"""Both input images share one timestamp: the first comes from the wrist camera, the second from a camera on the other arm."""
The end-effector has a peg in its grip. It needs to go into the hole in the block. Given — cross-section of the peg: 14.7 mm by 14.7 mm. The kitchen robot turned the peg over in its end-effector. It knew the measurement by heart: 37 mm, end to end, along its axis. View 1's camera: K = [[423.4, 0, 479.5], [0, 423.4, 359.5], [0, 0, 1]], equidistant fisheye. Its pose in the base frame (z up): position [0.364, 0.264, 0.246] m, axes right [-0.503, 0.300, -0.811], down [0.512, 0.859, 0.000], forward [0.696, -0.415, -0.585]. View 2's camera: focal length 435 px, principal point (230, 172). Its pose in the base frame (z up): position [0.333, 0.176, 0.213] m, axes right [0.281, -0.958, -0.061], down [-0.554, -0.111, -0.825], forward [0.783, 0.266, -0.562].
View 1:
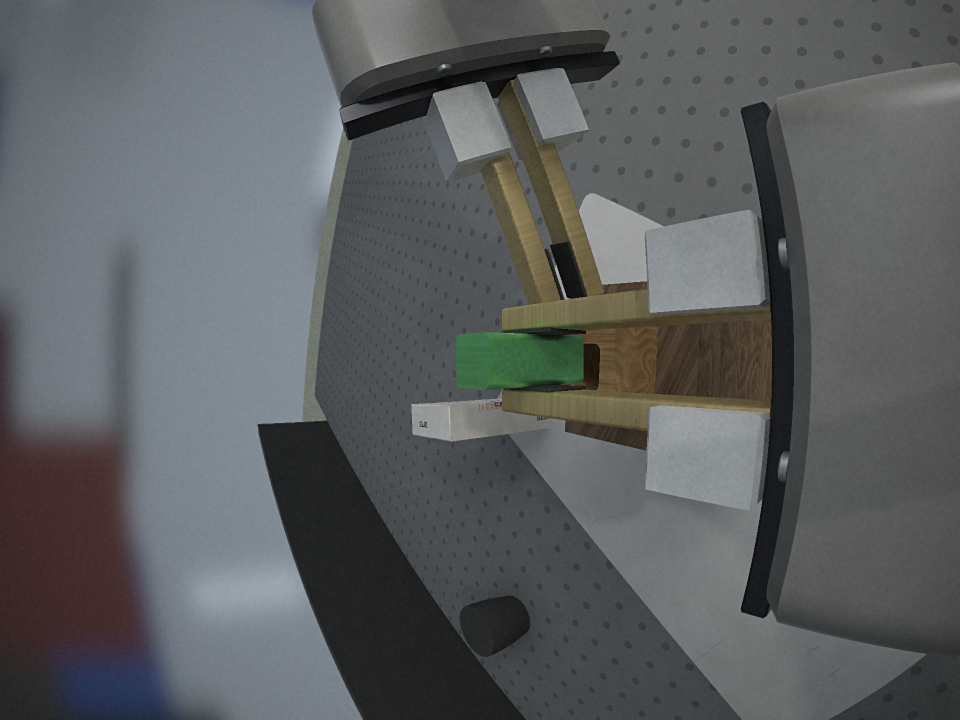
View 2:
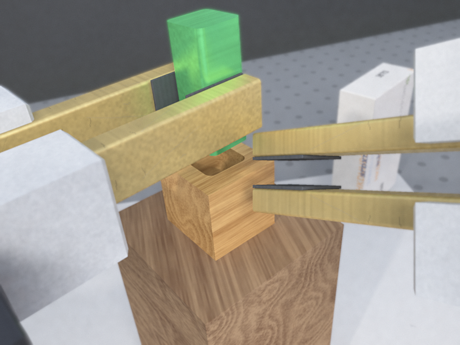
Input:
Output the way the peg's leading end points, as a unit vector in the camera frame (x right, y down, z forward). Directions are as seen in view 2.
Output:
[0.08, 0.83, 0.56]
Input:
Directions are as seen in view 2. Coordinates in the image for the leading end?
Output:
(215, 139)
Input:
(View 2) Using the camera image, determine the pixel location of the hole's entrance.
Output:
(214, 158)
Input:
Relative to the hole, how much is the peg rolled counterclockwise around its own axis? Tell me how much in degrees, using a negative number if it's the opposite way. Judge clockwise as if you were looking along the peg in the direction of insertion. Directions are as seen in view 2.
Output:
3
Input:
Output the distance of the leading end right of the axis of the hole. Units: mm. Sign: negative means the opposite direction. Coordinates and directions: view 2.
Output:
1
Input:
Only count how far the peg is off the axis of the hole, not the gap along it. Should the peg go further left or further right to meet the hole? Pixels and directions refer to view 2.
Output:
left
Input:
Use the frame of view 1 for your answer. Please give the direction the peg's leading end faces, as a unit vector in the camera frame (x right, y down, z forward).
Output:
[0.80, -0.01, 0.59]
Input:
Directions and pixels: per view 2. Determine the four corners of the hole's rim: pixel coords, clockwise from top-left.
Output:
(181, 158), (218, 141), (247, 158), (209, 177)
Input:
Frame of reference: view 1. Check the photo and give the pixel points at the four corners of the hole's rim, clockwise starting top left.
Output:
(565, 342), (600, 343), (598, 392), (563, 387)
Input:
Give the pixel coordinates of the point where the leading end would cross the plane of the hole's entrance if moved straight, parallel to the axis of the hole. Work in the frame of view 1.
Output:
(582, 359)
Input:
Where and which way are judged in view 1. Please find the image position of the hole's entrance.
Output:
(581, 366)
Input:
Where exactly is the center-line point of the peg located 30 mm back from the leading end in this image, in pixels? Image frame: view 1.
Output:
(491, 360)
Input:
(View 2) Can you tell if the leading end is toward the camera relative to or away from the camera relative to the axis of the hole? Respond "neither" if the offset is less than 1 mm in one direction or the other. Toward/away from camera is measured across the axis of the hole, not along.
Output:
Toward
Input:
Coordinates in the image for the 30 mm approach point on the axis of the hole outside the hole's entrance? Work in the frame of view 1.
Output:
(512, 367)
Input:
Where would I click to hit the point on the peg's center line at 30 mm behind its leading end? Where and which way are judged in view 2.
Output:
(205, 44)
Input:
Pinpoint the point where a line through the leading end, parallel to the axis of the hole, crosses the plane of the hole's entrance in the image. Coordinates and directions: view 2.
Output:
(217, 161)
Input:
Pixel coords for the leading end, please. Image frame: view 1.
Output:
(566, 359)
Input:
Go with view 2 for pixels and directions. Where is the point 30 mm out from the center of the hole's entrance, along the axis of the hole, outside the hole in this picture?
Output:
(205, 70)
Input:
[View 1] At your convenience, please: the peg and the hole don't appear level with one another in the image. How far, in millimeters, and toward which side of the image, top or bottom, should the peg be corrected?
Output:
Toward the bottom, 2 mm
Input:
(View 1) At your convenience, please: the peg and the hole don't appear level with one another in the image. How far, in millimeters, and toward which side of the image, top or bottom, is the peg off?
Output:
Toward the top, 2 mm
